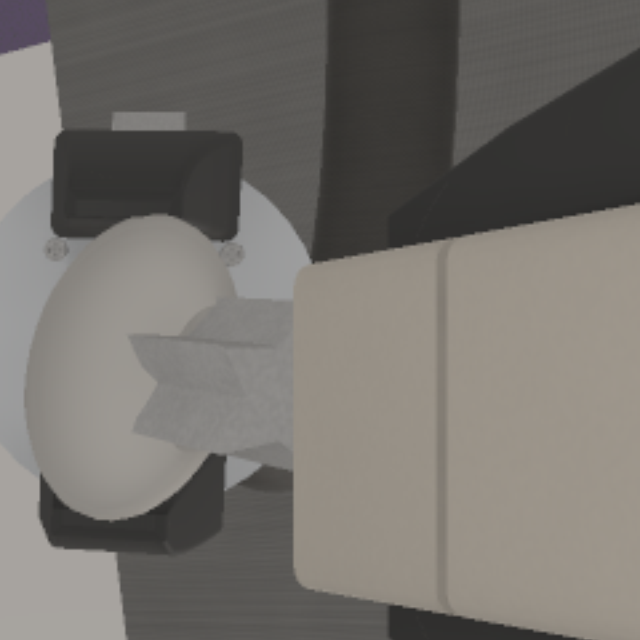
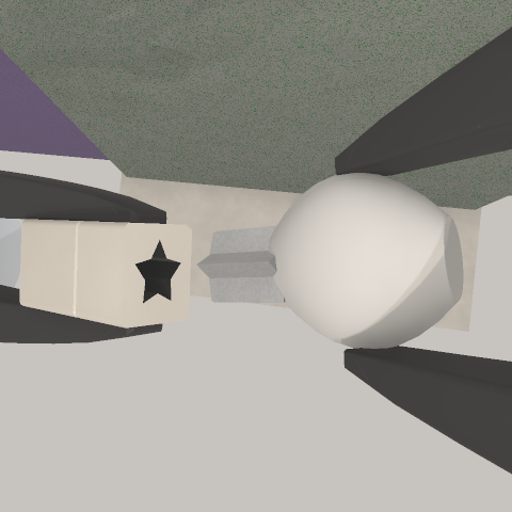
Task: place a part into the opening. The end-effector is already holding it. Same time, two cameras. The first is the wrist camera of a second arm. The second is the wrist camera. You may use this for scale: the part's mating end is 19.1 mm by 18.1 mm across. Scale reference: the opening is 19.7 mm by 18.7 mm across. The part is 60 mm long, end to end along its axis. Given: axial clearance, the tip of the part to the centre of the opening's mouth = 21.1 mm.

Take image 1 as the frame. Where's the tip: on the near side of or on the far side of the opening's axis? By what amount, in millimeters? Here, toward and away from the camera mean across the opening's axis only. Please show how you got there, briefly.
Tip at [291, 393], opening at [429, 426]
Gap along the axis ≈ 21.1 mm
Pushed straight in, it lands at [413, 388]
Its miss has a component of 14.8 px to the near side
Scale that way ≈ 9.17 px/mm
Offset = 14.8 / 9.17 = 1.6 mm
So: Near side, 1.6 mm
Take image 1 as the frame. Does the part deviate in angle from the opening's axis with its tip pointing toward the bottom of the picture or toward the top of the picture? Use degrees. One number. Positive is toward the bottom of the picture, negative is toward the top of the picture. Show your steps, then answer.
Tip at [291, 393]
50 mm back along its center line: [94, 362]
If it were straight, that would be at [94, 400]
The difference has a component of 38.6 px toward the top of the picture
At about 7.25 px/mm, that's 38.6 / 7.25 = 5.3 mm
Its tail end leans asin(5.3 / 50) = 6° that way, so its tip points toward the bottom of the picture
So: 6
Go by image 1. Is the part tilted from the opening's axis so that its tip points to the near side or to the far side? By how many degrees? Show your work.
Tip at [291, 393]
50 mm back along its center line: [94, 362]
If it were straight, that would be at [94, 400]
The difference has a component of 0.3 px to the near side
At about 6.66 px/mm, that's 0.3 / 6.66 = 0.0 mm
Its tail end leans asin(0.0 / 50) = 0° that way
So: 0 degrees
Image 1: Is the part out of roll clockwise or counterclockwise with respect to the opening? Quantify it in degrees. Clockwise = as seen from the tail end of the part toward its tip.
Counterclockwise, 12 degrees
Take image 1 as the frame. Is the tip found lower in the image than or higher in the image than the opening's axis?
Higher
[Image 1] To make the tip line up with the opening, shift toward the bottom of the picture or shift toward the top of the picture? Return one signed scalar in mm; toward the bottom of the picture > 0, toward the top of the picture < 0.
3.6
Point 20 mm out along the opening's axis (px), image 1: [310, 426]
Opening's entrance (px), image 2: [158, 274]
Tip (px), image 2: [219, 267]
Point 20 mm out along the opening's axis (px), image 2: [211, 280]
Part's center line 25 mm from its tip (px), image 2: [300, 264]
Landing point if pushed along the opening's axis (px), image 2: [162, 262]
